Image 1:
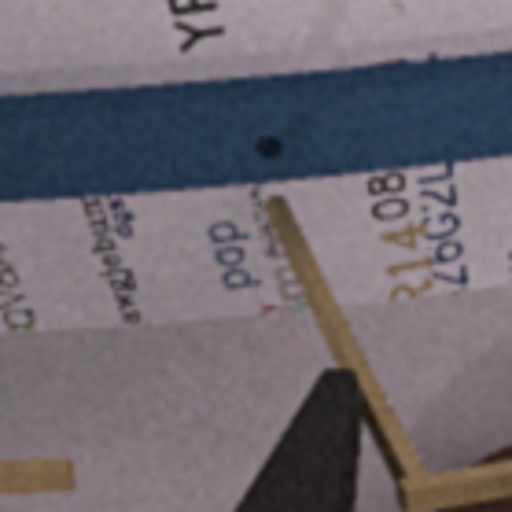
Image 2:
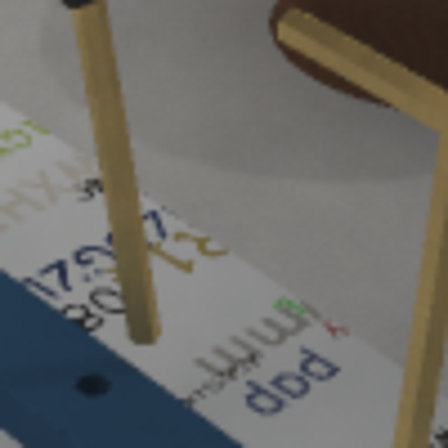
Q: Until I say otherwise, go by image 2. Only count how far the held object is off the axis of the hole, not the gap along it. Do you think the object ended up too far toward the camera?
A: No
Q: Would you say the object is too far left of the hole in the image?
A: No
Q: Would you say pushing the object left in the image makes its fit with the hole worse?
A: No
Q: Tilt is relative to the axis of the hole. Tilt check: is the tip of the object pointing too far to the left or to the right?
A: right
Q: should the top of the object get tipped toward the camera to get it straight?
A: yes
